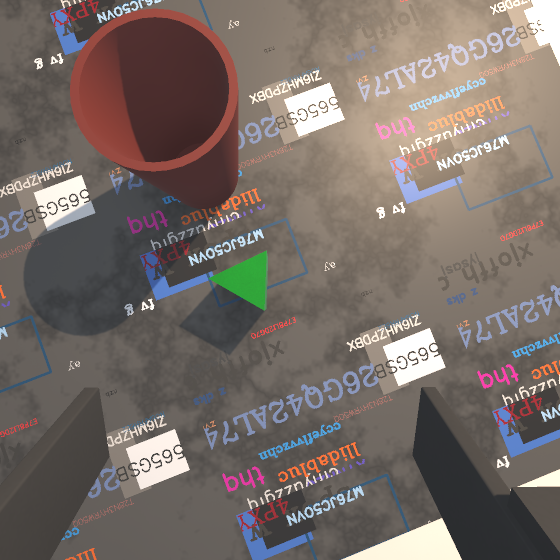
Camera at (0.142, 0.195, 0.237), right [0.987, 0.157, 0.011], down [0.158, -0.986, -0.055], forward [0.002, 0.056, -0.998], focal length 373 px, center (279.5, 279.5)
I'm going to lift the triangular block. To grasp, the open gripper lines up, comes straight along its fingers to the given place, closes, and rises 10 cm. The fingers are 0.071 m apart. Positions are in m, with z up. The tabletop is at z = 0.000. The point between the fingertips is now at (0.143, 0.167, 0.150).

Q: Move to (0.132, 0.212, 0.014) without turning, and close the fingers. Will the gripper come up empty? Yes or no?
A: No
